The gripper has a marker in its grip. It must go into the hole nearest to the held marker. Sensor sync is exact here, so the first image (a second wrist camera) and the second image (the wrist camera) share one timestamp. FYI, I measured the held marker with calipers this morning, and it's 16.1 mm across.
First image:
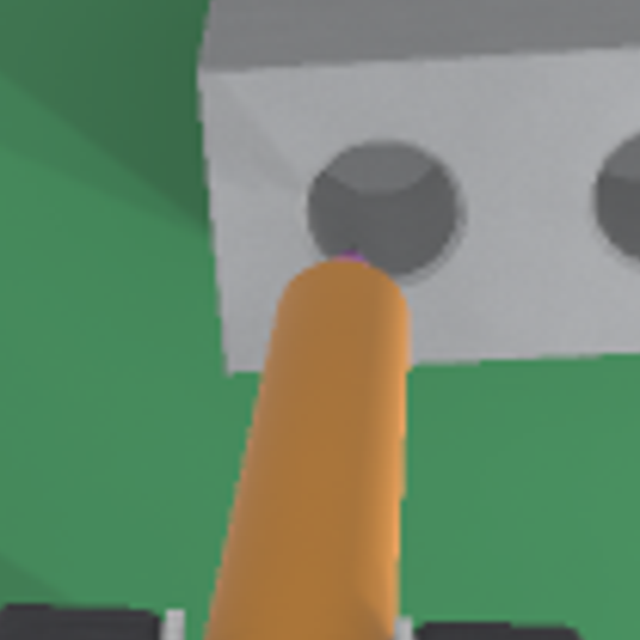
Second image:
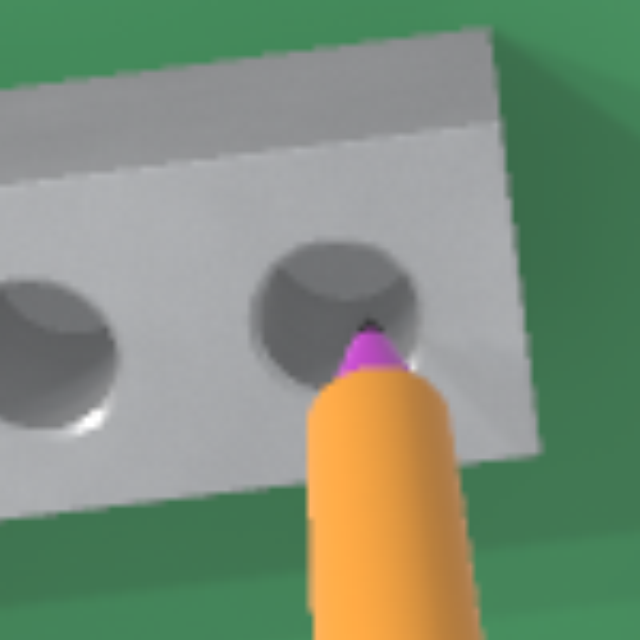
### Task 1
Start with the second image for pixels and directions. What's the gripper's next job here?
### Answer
Tilt the marker's tail end 3 deg to the left and 5 deg toward the viewer, pivoting on its leading end. Shift the marker 3.6 mm to the left and 3.1 mm away from the viewer. Then push it straight in.
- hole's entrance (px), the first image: [381, 215]
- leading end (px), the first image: [351, 253]
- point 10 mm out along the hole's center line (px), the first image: [382, 247]
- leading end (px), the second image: [369, 324]
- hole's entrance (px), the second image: [339, 323]
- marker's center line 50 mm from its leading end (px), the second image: [391, 567]
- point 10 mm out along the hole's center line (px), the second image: [337, 358]
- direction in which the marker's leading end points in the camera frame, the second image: [-0.07, -0.54, 0.84]
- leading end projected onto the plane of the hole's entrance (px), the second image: [369, 302]
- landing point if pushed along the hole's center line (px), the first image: [351, 233]
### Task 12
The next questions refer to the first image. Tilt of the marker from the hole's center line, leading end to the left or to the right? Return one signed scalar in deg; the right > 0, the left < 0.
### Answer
3
